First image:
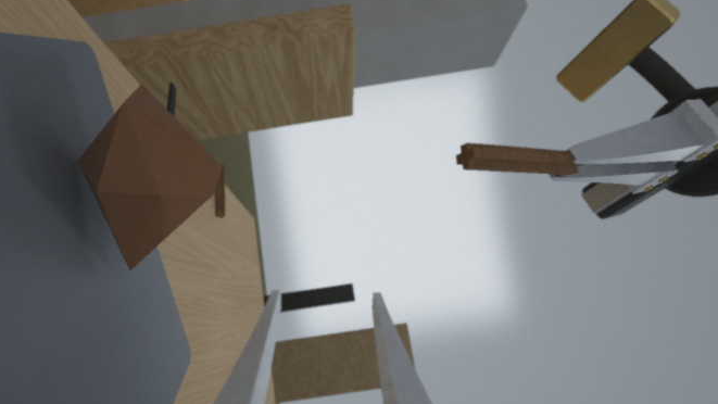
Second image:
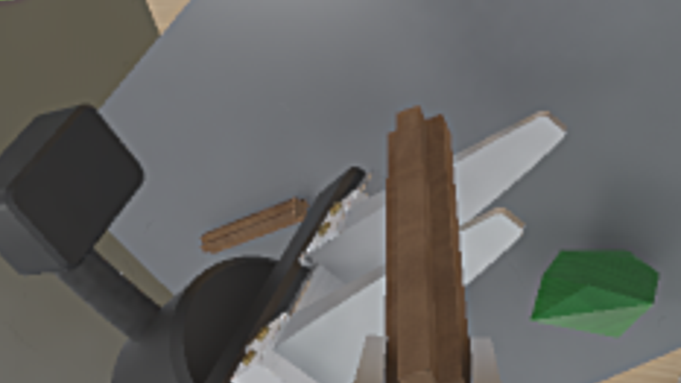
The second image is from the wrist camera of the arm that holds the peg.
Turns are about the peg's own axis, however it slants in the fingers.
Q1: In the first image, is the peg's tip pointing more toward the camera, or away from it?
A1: toward
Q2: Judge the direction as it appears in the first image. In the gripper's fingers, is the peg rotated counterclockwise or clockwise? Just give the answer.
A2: clockwise
